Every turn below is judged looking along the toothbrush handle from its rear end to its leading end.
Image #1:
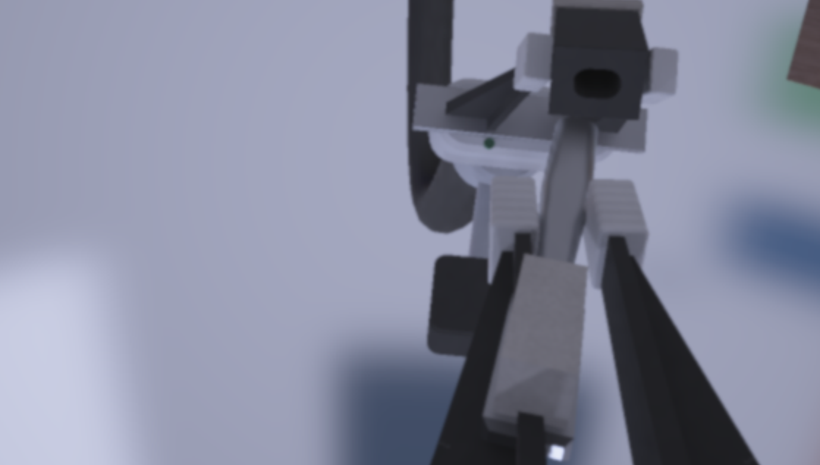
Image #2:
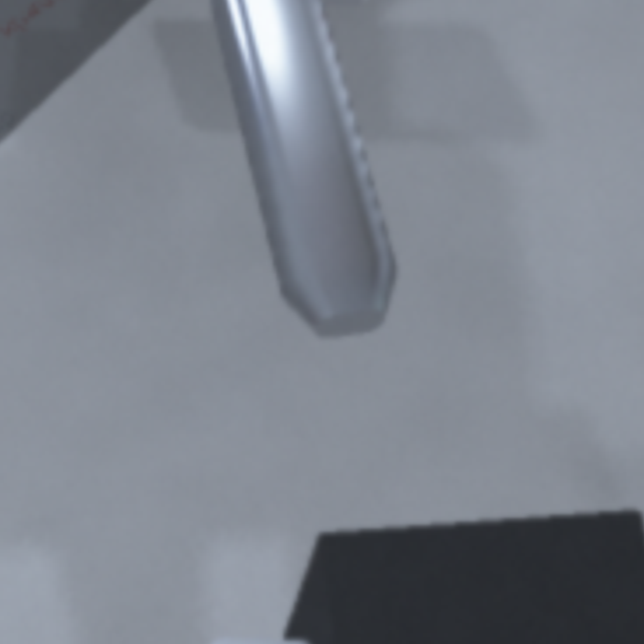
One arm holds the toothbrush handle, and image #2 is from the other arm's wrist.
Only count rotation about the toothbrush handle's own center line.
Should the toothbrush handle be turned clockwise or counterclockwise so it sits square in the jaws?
counterclockwise
